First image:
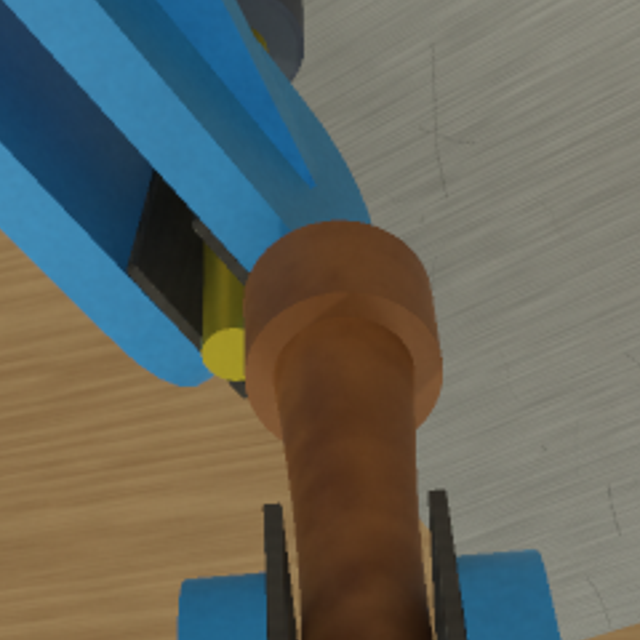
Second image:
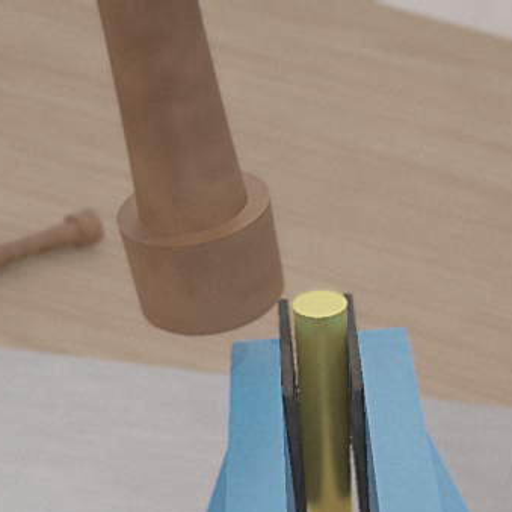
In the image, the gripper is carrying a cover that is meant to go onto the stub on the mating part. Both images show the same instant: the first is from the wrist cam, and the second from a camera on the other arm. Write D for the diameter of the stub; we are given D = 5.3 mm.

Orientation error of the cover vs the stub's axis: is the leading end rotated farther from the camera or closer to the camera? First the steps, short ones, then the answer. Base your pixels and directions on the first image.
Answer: Leading end at (337, 302)
30 mm back along its center line: (360, 563)
If it were straight, that would be at (350, 603)
The difference has a component of 36.9 px closer to the camera
At about 10.62 px/mm, that's 36.9 / 10.62 = 3.5 mm
Its back end leans asin(3.5 / 30) = 7° that way, so its leading end points farther from the camera
Answer: Farther
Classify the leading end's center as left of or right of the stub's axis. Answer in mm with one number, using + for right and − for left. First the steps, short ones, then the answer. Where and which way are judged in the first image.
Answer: Leading end at (337, 302), stub at (235, 354)
Gap along the axis ≈ 1.8 mm
Pushed straight on, it lands at (337, 286)
Its miss has a component of 102.4 px right
Scale that way ≈ 13.18 px/mm
Offset = 102.4 / 13.18 = 7.8 mm
Answer: 7.8
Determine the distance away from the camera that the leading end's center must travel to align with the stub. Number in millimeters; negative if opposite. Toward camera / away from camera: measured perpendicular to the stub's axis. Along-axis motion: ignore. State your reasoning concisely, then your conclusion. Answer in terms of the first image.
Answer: The first image: leading end at (337, 302), stub at (235, 354)
The second image: leading end at (213, 294), stub at (319, 303)
Let g be the gap along the axis, d the offset away from the first image's camera, and s the offset to the right in the first image
s ≈ 7.8 mm
In the first image it looks -4.0 mm out along the axis: 0.65 g + 0.76 d - 0.03 s = -4.0
In the second image it looks 1.3 mm out along the axis: 0.88 g + 0.39 d + 0.29 s = 1.3
Solving: g = 1.8 mm, d = -6.5 mm
Answer: 6.5
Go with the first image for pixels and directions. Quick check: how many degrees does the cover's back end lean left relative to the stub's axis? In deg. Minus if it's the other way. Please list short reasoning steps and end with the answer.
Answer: Leading end at (337, 302)
30 mm back along its center line: (360, 563)
If it were straight, that would be at (350, 603)
The difference has a component of 9.2 px right
At about 15.68 px/mm, that's 9.2 / 15.68 = 0.6 mm
Its back end leans asin(0.6 / 30) = 1° that way, so its leading end points left
Answer: -1
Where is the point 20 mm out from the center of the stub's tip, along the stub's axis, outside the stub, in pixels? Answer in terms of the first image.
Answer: (234, 542)
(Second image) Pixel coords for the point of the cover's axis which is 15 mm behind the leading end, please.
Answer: (181, 150)
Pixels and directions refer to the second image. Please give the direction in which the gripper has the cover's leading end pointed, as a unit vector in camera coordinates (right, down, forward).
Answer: [0.11, 0.76, 0.64]
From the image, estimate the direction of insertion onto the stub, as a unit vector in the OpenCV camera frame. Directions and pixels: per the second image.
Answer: [0.03, 0.82, 0.58]
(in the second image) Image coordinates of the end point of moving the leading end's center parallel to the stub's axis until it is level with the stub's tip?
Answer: (215, 311)
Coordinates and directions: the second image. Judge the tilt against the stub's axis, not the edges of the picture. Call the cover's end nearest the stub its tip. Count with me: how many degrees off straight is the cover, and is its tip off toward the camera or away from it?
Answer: 4 degrees, away from the camera.
